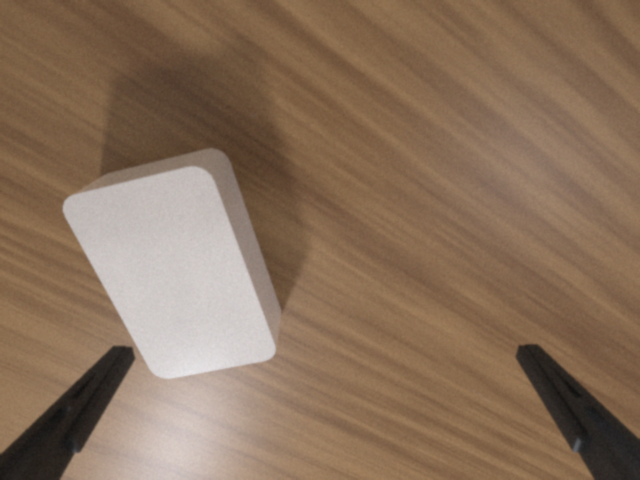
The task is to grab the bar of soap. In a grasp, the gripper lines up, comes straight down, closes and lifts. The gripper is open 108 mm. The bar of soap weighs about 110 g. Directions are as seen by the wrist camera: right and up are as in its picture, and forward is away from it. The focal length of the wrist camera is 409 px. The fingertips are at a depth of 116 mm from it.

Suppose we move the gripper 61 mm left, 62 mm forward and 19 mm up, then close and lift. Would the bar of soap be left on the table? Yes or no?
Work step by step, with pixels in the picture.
Open fingertips: (59, 268) and (307, 267)
Their height above the table: 10 mm
Way in: clear.
The fingers overlap it by 16 mm from their tips.
Width at the pads: 60 mm
Once gripped, the pads press on it about 10° from head-on.
Weight: about 110 g
Center of mass: (188, 269), 3 mm horizontally from the middle of where it's gripped
The pads can hold that.
Answer: No

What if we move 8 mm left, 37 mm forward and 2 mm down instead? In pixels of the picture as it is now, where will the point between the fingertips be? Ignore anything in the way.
(302, 330)
